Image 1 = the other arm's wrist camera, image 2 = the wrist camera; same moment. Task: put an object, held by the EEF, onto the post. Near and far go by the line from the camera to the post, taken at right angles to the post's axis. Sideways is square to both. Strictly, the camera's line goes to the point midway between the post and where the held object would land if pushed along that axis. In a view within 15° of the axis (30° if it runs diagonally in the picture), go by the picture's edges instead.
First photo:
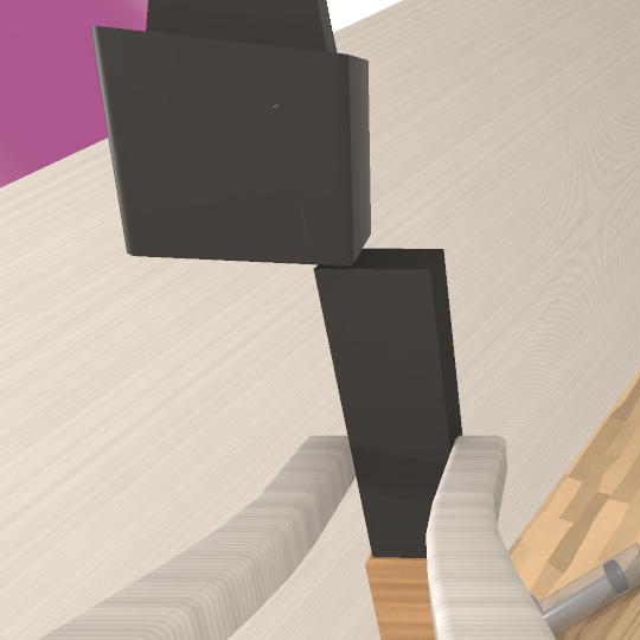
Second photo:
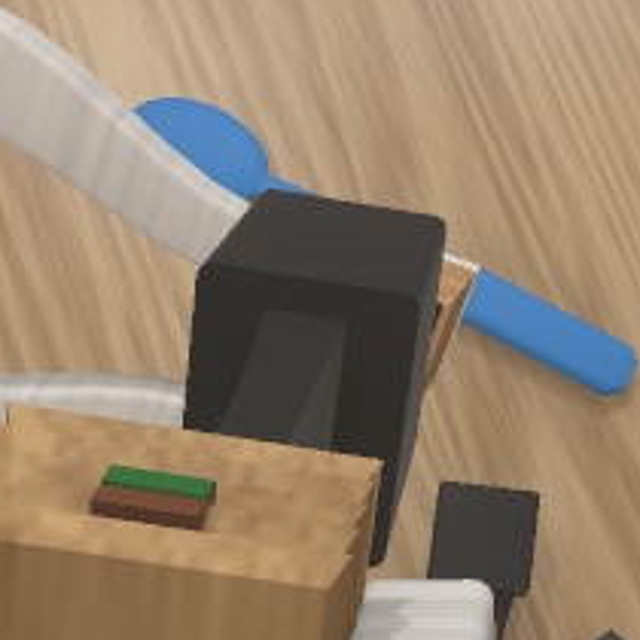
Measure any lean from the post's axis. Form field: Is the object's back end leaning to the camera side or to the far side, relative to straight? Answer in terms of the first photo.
The back end leans 3° to the far side.

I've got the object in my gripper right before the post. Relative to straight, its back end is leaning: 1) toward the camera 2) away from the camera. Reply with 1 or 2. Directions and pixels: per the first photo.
2

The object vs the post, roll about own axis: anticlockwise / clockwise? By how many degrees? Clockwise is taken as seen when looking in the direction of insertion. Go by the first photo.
anticlockwise, 11 degrees

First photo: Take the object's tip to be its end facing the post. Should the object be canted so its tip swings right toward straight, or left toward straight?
Right

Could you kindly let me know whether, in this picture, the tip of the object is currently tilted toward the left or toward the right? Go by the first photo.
The tip is tilted toward the left.
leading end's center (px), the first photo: (264, 243)
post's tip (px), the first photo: (381, 258)
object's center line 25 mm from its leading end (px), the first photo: (247, 39)
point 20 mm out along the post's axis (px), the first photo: (357, 102)
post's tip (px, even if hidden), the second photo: (301, 457)
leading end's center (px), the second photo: (339, 324)
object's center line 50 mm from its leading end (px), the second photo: (223, 568)
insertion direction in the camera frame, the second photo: [0.05, -0.19, 0.98]
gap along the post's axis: 2.3 mm
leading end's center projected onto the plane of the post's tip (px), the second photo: (344, 319)
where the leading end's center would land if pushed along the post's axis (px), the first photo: (268, 259)

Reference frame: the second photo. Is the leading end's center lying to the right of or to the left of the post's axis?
right
